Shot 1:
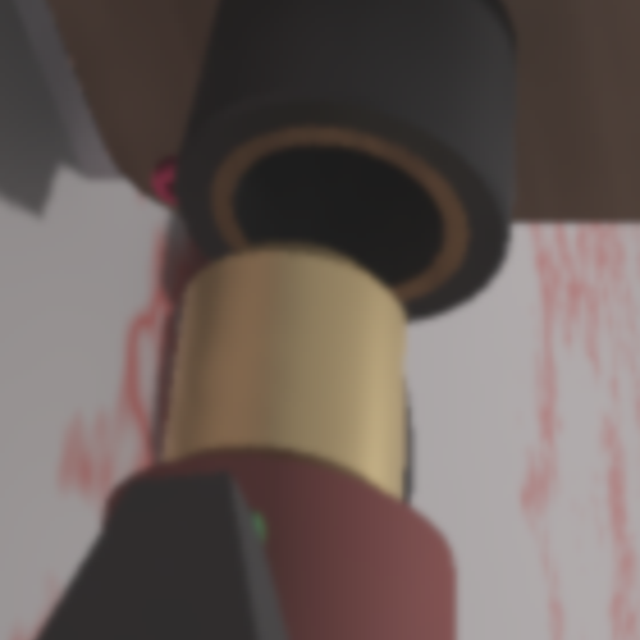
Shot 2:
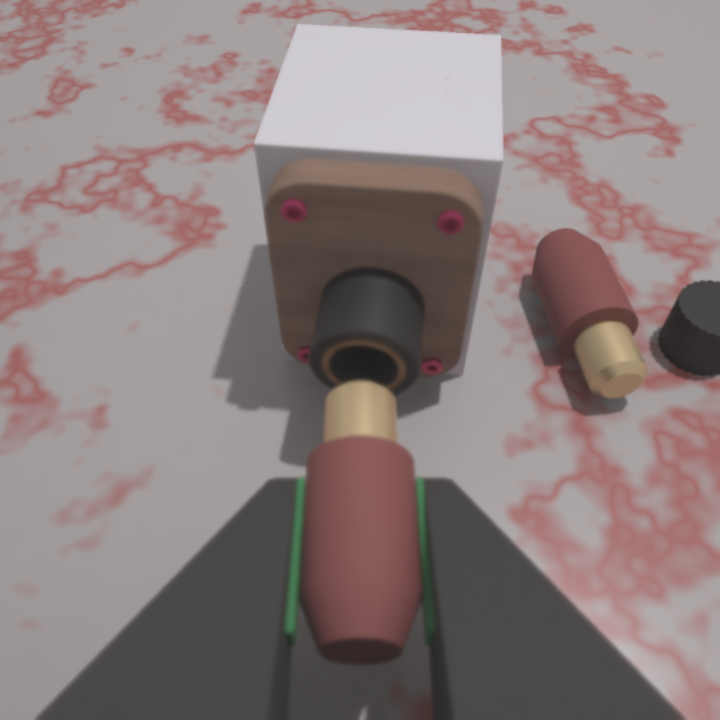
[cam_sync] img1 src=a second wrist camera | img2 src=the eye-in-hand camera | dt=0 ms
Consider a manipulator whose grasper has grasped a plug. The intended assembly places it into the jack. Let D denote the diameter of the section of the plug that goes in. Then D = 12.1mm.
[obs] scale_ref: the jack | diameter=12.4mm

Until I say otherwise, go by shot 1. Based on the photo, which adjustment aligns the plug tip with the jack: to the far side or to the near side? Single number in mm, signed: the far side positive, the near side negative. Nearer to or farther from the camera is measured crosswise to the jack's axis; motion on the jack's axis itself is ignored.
-0.6

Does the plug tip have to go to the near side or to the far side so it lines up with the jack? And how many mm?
near side, 0.6 mm

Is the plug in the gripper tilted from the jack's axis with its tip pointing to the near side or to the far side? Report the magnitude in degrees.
near side, 6°

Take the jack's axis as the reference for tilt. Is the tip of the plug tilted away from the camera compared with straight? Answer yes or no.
no

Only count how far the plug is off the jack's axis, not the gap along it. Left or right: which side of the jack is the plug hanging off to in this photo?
left

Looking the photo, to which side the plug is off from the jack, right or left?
Left
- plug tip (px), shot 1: (296, 286)
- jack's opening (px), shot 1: (337, 218)
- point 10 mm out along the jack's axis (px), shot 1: (315, 369)
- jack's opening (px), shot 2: (363, 367)
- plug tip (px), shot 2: (360, 395)
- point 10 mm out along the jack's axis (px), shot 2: (356, 415)
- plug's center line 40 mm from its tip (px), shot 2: (360, 632)
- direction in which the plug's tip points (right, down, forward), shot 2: [0.00, -0.76, 0.65]
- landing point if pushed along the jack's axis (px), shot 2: (363, 373)
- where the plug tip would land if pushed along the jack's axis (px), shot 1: (307, 219)
